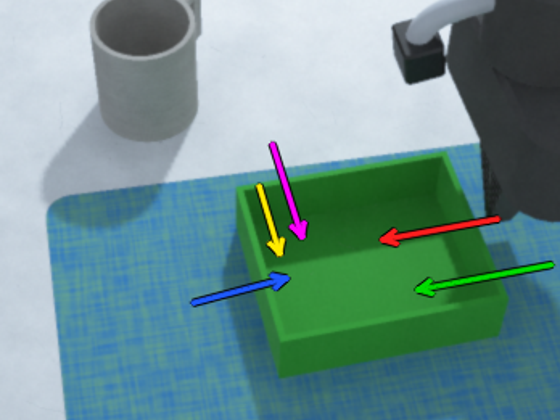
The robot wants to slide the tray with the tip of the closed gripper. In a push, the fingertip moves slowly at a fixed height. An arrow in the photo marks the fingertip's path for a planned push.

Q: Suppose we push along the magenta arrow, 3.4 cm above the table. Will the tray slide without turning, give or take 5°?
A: No
